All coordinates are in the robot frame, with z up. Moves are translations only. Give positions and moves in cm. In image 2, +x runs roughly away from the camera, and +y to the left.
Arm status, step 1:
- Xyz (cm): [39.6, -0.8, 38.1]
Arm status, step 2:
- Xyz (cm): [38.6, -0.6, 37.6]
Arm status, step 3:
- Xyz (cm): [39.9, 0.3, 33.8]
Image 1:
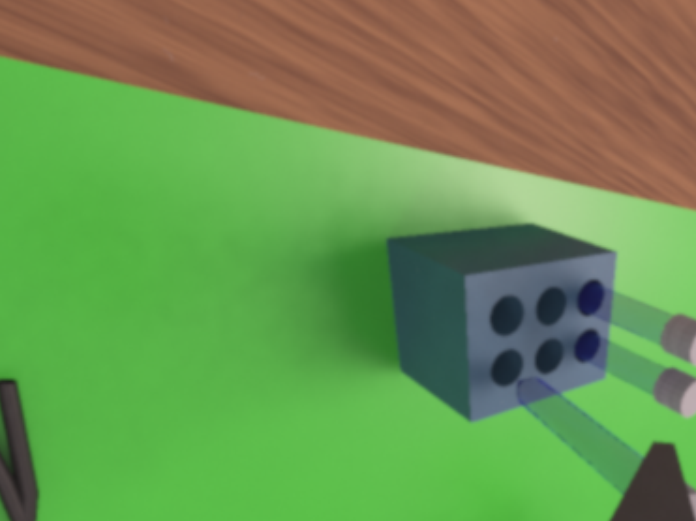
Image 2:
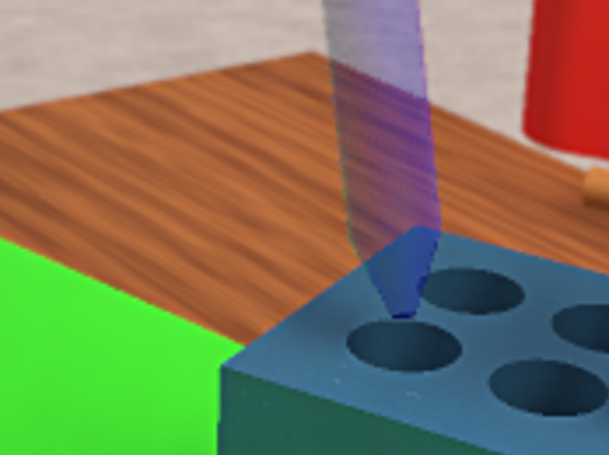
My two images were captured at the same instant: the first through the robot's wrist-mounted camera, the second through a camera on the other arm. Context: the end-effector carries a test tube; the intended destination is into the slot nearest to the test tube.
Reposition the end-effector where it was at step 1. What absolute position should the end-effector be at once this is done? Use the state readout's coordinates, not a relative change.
[39.6, -0.8, 38.1]
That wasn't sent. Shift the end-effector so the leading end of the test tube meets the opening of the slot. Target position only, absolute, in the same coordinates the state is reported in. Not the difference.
[40.4, 0.2, 33.2]
